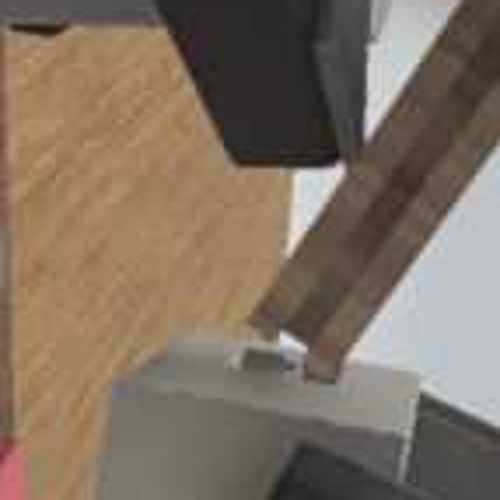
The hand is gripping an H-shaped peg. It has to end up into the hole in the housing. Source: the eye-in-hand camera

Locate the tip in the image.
(297, 335)
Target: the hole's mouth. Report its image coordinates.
(287, 365)
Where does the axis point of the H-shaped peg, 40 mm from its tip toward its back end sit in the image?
(490, 57)
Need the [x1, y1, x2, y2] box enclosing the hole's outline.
[223, 348, 345, 383]
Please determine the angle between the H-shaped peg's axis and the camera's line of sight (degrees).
64°
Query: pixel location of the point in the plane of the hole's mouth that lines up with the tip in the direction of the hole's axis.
(290, 373)
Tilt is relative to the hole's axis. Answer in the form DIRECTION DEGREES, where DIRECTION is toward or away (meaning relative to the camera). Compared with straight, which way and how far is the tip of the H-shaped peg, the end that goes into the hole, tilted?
away 18
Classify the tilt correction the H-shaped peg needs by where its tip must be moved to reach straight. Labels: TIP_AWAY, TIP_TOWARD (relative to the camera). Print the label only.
TIP_TOWARD
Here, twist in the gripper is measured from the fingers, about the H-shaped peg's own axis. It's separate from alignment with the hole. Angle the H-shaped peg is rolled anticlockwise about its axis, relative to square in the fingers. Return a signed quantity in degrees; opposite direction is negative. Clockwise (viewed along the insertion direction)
-6
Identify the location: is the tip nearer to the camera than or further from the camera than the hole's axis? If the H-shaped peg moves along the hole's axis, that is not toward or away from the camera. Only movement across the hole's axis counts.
Nearer
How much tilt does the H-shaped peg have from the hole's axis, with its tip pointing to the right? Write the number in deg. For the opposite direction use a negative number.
-22
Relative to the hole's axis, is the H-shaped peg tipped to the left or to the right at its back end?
Right
